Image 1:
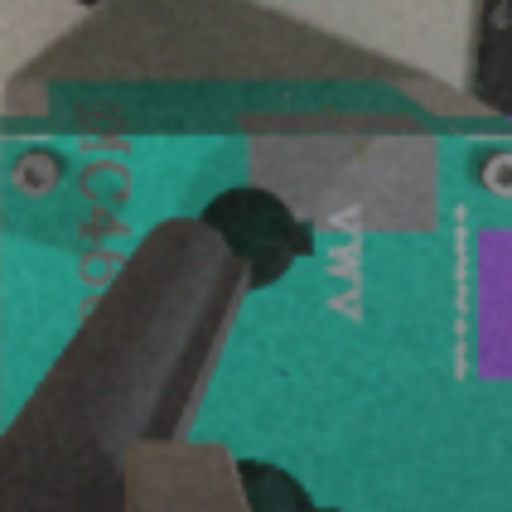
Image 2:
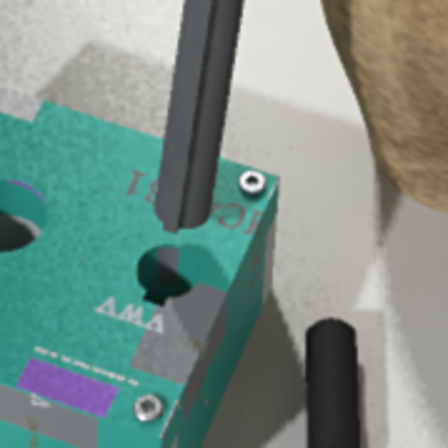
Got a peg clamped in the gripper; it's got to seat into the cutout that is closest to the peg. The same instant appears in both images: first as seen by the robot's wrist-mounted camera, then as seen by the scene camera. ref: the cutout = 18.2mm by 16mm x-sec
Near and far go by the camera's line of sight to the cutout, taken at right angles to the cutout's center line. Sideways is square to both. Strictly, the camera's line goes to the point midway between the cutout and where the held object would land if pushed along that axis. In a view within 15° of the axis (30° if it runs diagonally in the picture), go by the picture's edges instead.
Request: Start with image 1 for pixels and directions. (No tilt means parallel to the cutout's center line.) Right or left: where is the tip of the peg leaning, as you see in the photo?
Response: right

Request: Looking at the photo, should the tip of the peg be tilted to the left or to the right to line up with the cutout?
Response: To the left.

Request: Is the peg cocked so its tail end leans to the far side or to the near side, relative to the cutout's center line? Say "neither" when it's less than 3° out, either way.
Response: near side

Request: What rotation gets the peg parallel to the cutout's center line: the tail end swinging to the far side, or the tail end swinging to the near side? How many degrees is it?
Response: far side, 7°

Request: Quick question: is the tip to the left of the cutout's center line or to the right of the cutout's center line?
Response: left

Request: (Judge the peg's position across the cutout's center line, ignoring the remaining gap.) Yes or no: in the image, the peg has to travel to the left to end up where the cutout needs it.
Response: No
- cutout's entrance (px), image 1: (246, 238)
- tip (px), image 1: (184, 265)
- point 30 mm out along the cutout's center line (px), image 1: (281, 304)
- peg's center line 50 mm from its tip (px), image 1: (109, 397)
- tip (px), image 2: (182, 210)
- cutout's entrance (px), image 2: (168, 271)
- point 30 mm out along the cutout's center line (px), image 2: (169, 197)
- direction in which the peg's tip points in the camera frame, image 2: [-0.12, 0.84, 0.53]
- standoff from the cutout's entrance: 11.1 mm
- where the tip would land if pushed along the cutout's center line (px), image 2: (181, 237)
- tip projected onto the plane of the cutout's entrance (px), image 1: (176, 242)
